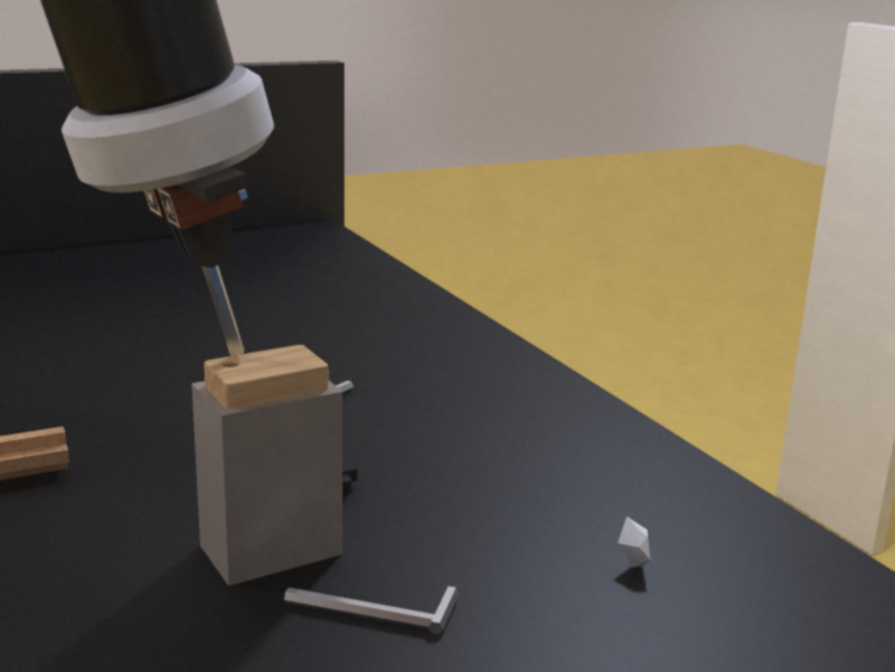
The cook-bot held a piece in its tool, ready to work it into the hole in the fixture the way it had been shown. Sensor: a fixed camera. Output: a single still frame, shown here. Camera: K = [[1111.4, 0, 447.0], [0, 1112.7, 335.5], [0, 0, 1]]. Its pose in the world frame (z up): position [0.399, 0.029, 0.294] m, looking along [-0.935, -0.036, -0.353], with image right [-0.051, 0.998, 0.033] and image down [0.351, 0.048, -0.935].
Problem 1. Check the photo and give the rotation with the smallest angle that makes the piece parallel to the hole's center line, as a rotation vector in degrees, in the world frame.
[-13, -7, 0]
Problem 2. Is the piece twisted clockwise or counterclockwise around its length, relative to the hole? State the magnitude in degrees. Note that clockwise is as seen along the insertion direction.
Can't tell exactly from this view: probably between 21.0° clockwise and 13.0° counterclockwise. A closer look or another angle would help.
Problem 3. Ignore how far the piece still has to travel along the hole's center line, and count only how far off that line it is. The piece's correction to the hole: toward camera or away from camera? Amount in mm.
Toward camera, 7.7 mm.
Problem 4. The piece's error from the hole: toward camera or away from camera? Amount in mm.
Away from camera, 7.7 mm.
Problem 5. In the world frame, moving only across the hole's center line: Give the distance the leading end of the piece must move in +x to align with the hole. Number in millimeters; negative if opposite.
8.2
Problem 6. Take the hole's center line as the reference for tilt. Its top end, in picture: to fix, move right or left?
right
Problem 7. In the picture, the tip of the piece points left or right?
right
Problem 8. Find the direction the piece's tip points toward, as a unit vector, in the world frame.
[-0.11, 0.22, -0.97]
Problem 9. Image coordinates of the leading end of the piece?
x=237, y=353
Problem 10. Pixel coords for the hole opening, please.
x=230, y=363
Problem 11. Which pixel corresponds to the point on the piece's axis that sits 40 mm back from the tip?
x=212, y=275
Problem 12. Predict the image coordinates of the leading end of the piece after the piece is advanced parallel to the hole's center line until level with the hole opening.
x=237, y=357
